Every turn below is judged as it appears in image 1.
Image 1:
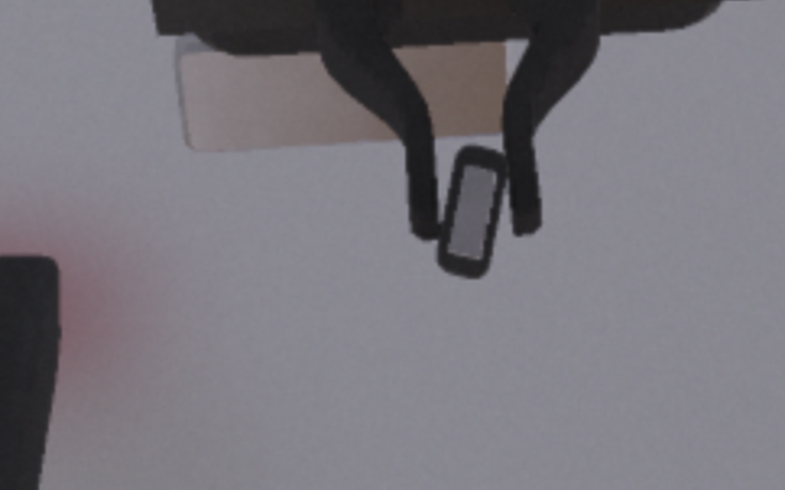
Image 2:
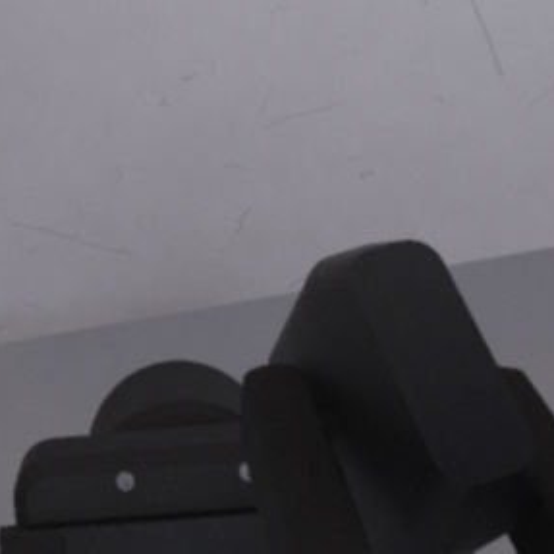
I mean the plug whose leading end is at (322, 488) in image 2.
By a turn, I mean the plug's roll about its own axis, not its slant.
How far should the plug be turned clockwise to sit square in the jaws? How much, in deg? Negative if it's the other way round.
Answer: -17

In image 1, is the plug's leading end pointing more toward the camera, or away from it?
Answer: Toward

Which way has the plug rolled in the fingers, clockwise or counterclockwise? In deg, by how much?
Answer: 17 deg clockwise
